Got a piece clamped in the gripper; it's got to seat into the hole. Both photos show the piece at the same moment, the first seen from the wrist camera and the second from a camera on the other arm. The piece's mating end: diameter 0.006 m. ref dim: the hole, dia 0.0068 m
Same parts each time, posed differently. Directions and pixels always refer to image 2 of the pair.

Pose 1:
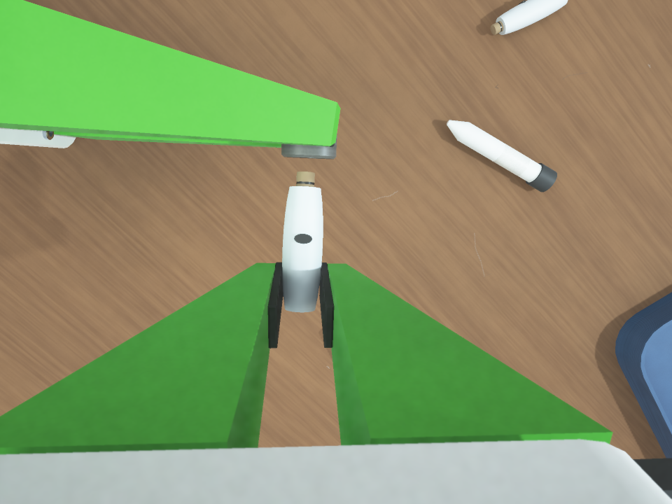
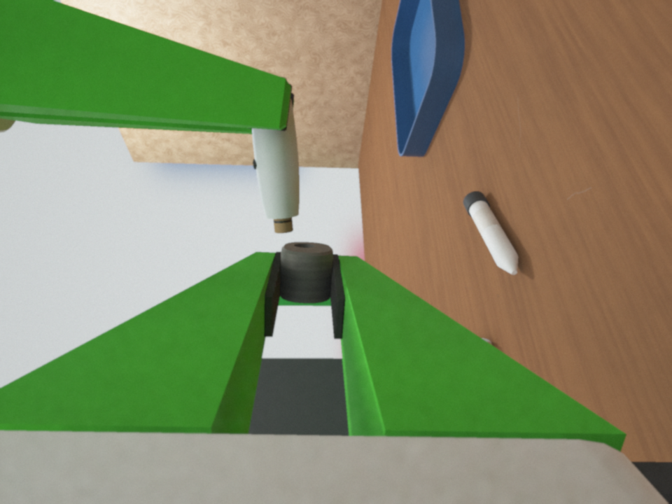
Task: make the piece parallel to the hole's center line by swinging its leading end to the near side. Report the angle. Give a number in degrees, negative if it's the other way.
1
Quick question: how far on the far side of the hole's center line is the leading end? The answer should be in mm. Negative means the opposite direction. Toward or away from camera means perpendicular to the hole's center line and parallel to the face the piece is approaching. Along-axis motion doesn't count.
-2.8

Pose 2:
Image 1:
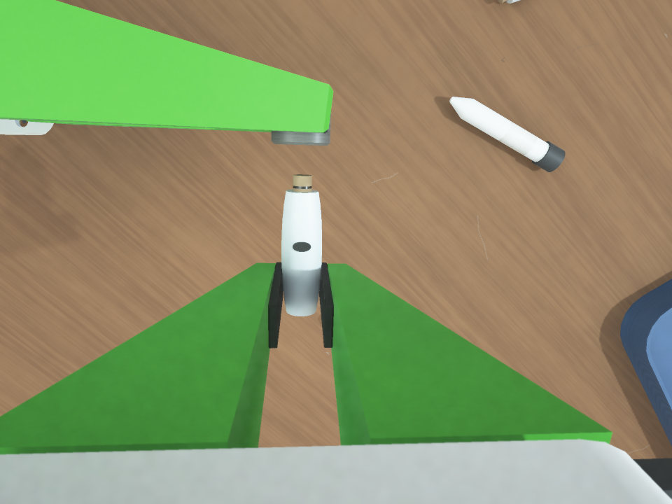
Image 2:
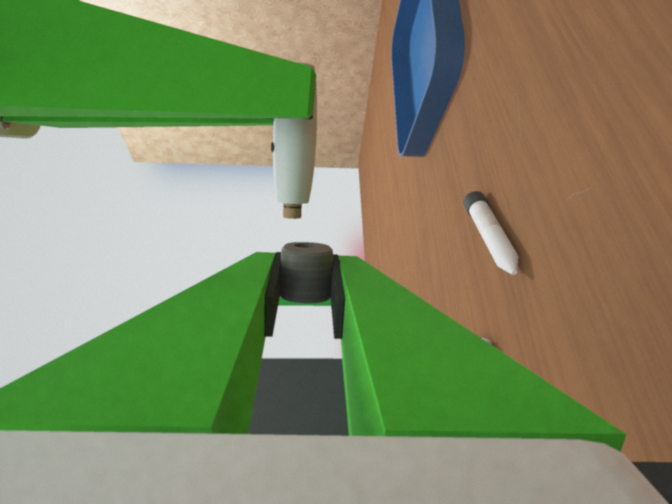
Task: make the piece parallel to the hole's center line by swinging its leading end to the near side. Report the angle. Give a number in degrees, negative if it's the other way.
0
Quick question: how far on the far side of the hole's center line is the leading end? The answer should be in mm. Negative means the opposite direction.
-1.3

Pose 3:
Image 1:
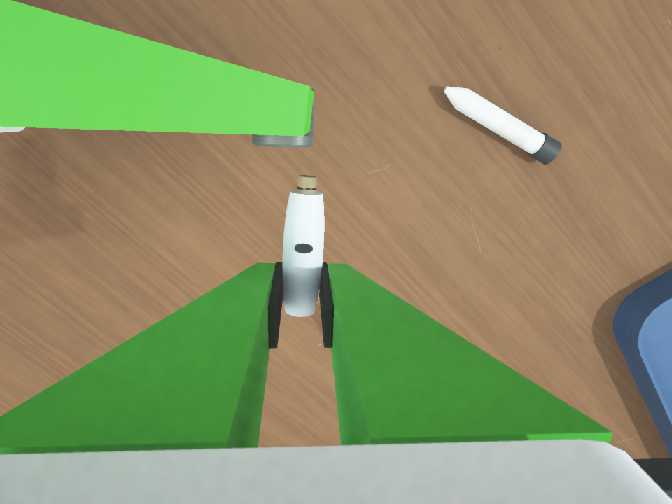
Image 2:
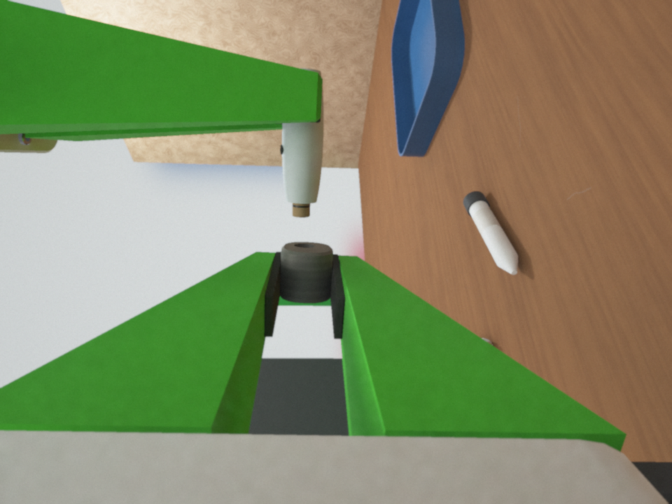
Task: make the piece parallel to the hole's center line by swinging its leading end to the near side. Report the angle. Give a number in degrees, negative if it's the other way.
3
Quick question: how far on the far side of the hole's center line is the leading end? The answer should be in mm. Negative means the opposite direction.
5.7

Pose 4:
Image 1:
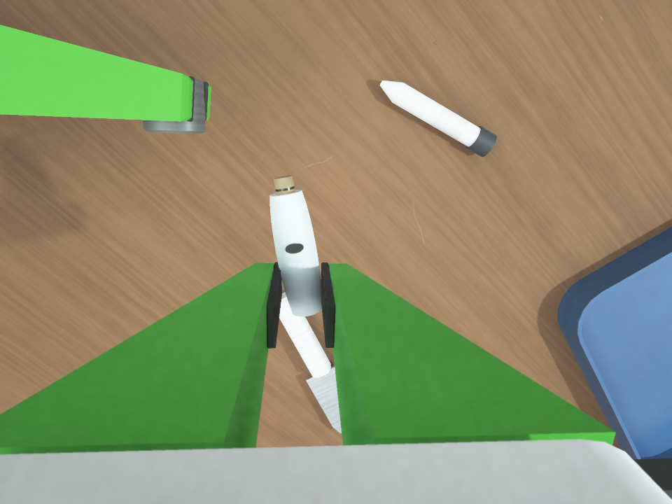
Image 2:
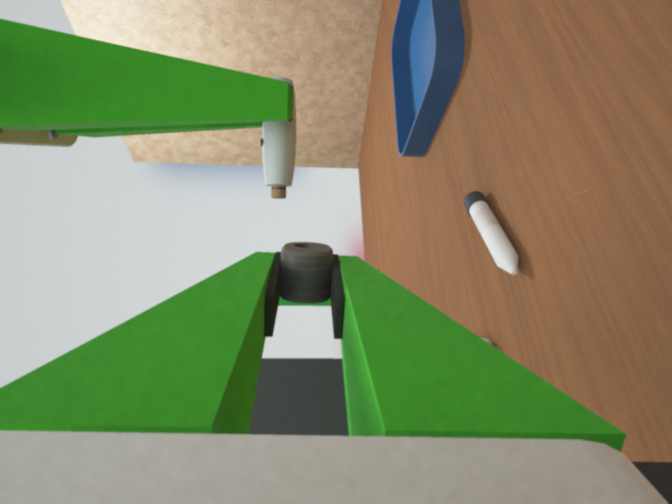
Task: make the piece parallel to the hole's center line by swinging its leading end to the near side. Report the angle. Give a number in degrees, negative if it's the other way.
-10
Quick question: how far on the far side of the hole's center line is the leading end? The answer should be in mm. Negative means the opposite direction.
33.5
